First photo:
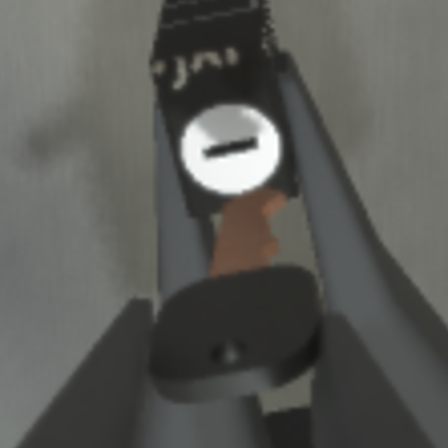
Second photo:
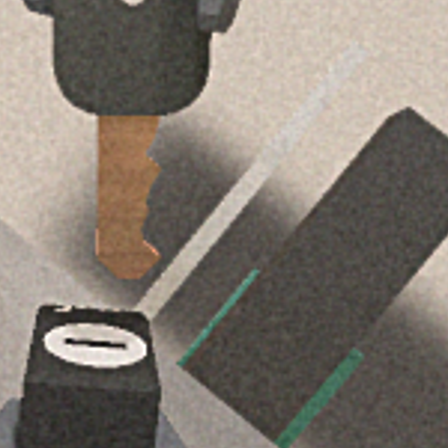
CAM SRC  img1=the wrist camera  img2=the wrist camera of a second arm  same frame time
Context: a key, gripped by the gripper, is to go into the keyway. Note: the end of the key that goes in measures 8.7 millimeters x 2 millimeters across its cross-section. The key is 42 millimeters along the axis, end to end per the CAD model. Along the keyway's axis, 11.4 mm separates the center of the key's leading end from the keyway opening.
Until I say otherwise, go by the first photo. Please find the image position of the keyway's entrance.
[230, 148]

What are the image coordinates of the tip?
[257, 194]

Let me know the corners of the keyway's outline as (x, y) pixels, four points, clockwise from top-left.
[201, 148], [257, 136], [260, 149], [204, 160]

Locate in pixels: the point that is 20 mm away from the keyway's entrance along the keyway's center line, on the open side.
[230, 211]

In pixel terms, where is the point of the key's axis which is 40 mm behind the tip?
[229, 373]

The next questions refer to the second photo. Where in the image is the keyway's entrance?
[95, 344]

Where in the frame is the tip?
[128, 276]

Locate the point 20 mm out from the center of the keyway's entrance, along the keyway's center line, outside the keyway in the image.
[110, 208]

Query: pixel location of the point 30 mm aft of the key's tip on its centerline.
[131, 53]

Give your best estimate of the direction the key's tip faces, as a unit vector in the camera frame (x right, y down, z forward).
[-0.01, 0.98, 0.22]

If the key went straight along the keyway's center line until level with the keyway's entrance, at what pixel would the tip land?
[119, 354]

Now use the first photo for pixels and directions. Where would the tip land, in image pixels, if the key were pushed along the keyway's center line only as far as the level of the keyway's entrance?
[255, 160]

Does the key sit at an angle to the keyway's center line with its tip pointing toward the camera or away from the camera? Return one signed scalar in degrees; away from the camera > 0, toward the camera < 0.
-1

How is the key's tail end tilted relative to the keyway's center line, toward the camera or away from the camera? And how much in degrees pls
away, 1°

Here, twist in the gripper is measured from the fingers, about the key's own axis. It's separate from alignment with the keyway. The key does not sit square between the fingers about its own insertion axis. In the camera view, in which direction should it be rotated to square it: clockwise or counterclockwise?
Clockwise

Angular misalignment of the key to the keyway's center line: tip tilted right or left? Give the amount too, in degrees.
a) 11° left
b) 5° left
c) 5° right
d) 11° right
c

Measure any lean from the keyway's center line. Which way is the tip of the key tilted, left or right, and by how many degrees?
Right, 5 degrees

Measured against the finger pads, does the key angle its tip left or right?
right

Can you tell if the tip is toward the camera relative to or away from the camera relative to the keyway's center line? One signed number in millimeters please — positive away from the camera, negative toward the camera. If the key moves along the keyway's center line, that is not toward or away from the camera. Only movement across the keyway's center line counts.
2

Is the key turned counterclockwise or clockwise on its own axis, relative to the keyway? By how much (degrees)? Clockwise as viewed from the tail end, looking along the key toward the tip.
counterclockwise, 3°

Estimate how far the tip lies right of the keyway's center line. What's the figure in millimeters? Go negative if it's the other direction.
4

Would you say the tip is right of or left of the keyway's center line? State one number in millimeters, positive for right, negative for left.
4

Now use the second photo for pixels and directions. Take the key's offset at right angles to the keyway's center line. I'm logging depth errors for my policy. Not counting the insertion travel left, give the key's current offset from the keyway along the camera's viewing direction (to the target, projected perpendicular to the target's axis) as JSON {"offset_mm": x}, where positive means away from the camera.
{"offset_mm": -3}
